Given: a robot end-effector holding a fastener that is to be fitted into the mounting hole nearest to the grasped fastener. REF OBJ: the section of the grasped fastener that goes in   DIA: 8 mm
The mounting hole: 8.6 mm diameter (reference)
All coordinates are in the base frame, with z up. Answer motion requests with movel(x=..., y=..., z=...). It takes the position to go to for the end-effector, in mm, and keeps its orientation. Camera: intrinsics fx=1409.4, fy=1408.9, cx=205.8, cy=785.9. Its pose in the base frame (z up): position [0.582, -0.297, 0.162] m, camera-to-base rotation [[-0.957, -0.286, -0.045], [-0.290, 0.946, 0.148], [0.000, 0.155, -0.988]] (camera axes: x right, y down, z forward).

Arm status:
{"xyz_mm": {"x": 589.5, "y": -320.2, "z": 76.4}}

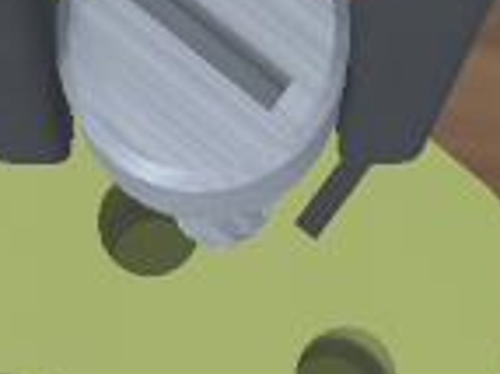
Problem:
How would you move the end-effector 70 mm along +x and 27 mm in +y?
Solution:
movel(x=659.5, y=-293.2, z=76.4)
